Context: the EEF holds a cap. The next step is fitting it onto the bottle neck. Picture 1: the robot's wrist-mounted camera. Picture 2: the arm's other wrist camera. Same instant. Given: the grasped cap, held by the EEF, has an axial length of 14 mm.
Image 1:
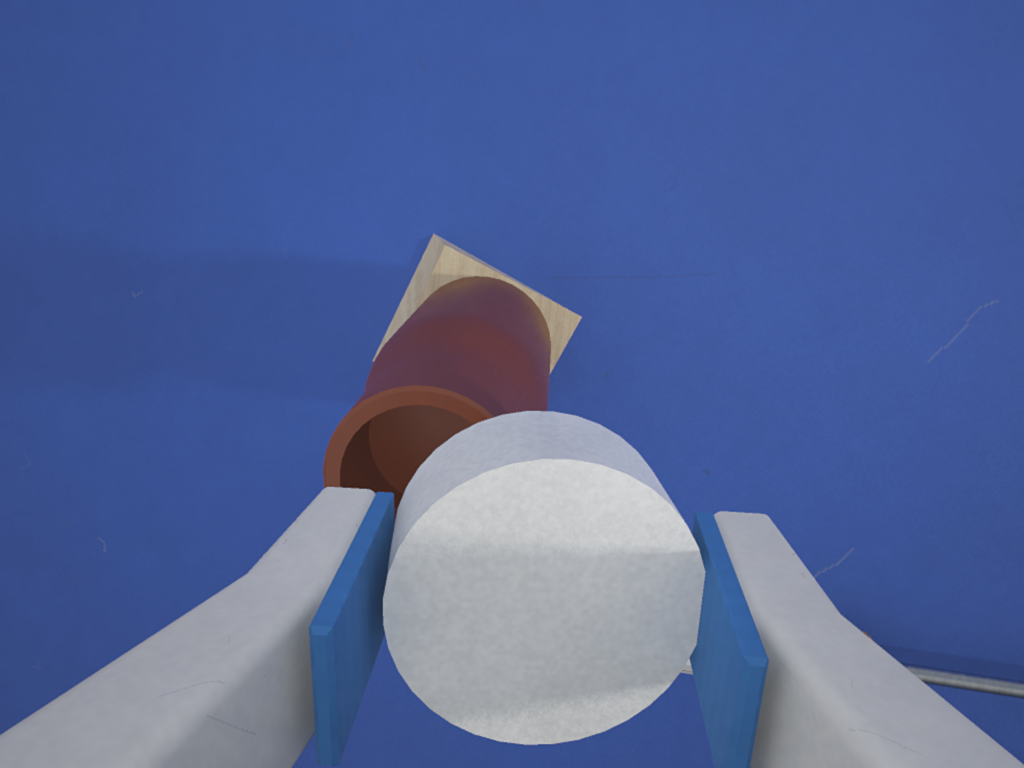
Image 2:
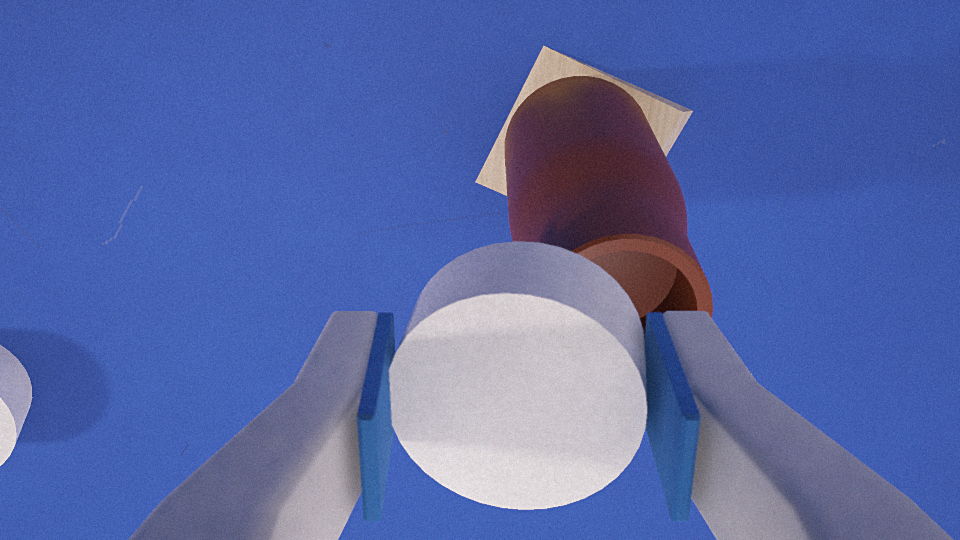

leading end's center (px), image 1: [532, 540]
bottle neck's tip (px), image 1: [422, 484]
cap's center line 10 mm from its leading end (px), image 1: [542, 589]
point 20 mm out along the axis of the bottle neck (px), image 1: [387, 566]
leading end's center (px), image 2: [525, 346]
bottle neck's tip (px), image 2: [623, 317]
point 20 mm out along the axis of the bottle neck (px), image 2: [645, 398]
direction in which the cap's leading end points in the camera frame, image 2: [0.14, -0.46, 0.88]
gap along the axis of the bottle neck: 1.0 cm
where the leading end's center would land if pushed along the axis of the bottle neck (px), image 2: [522, 308]
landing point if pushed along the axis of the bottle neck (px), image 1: [535, 501]
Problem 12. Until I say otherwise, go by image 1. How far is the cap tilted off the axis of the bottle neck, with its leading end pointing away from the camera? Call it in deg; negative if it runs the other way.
2
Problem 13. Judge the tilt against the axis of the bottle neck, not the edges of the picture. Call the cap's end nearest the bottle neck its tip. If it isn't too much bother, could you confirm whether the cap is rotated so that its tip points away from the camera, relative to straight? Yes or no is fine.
Yes
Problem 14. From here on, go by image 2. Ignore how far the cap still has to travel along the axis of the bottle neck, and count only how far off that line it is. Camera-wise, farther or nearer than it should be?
Nearer
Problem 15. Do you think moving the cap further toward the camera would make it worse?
Yes
